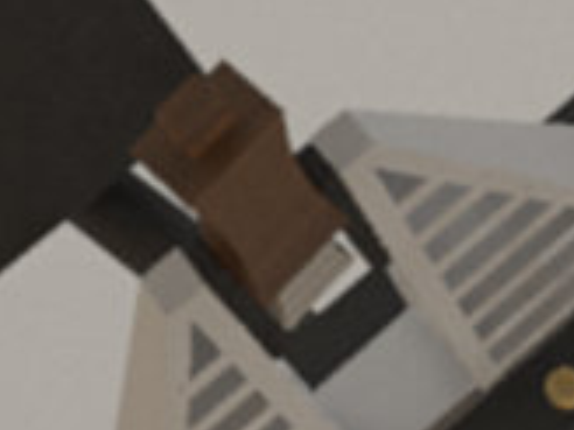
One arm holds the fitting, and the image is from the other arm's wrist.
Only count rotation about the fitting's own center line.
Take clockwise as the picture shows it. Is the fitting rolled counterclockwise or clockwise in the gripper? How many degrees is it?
7° counterclockwise
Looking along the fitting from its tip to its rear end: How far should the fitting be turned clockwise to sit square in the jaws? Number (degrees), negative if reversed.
+7
